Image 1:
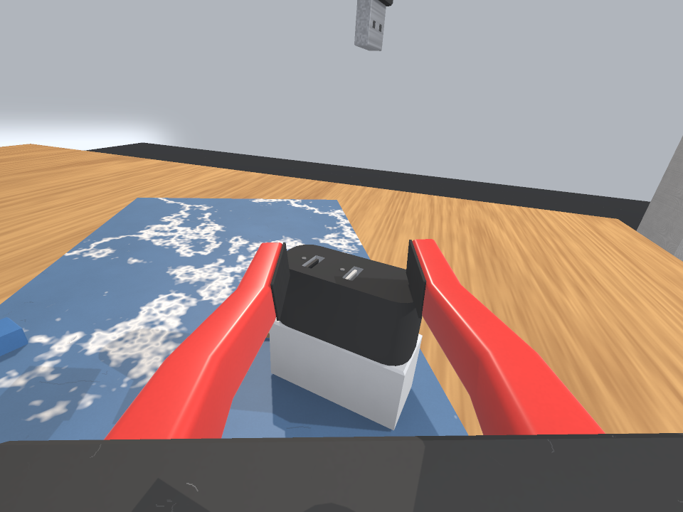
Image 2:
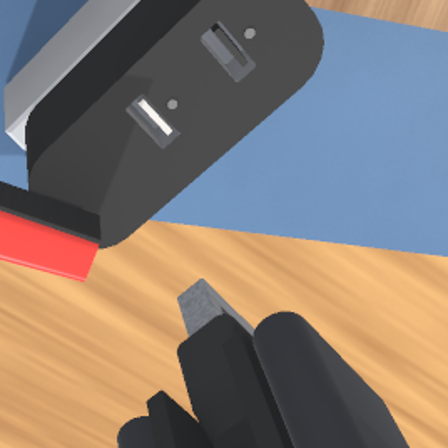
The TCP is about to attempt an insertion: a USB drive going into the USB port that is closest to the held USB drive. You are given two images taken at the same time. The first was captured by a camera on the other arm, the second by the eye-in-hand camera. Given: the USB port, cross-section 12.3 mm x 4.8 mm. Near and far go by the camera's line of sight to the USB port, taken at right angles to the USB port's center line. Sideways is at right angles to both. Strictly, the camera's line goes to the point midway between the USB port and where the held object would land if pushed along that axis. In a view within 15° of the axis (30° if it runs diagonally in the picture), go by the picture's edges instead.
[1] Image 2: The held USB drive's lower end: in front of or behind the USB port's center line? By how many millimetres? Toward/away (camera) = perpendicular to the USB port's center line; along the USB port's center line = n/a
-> In front, 3 mm
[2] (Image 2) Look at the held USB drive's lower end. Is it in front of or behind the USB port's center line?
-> In front
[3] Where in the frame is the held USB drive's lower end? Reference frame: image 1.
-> [368, 48]
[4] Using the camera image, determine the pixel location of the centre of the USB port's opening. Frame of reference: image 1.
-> [353, 273]
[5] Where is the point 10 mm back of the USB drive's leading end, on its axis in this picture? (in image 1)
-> [371, 9]
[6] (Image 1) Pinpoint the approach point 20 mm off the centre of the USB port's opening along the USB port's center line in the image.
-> [357, 229]
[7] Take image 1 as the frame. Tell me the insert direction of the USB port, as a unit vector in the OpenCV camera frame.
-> [-0.06, 0.90, 0.44]
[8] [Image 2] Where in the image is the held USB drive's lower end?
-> [216, 313]
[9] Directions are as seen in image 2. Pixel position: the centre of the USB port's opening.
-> [152, 121]
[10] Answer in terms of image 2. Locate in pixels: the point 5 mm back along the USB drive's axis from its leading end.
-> [223, 333]
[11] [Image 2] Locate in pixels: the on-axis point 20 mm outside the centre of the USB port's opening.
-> [166, 158]
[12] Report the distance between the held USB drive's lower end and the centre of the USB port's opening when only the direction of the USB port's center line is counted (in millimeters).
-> 82 mm
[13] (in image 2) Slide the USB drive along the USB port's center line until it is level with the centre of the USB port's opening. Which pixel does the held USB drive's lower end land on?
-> [142, 108]
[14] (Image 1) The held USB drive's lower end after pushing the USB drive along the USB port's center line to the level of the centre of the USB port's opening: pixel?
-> [349, 276]
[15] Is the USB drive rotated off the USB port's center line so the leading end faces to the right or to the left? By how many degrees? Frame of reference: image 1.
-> 0°
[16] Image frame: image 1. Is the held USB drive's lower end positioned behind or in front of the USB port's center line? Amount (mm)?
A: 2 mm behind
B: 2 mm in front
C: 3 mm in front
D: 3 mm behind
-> C
